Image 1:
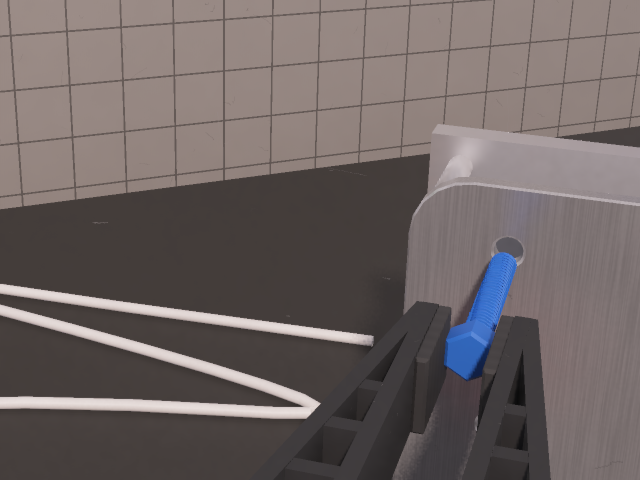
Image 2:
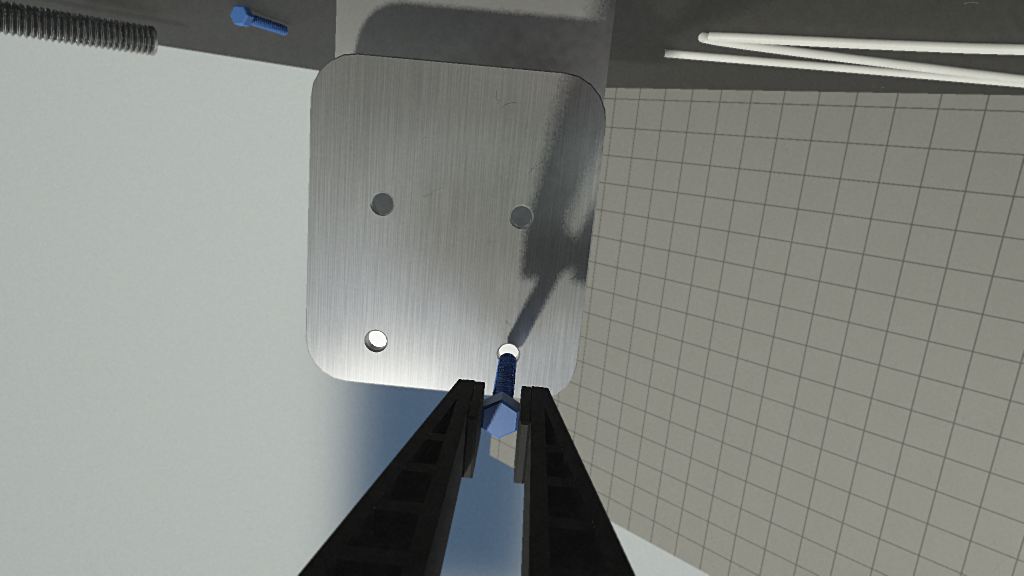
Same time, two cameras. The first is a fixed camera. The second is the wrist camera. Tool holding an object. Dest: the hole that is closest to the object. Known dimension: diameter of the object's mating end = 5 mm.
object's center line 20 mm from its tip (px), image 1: (486, 310)
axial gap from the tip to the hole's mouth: 5.8 mm
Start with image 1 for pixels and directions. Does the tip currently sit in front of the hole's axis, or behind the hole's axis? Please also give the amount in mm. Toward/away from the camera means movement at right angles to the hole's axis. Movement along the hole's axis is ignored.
0.0 mm
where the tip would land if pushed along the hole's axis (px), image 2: (508, 354)
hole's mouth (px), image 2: (508, 354)
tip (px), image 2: (507, 361)
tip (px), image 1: (503, 264)
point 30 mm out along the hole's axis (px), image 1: (482, 321)
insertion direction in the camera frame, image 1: [0.28, -0.38, 0.88]
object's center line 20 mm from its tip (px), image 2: (503, 389)
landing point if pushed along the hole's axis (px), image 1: (508, 251)
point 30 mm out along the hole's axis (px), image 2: (502, 396)
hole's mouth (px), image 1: (508, 251)
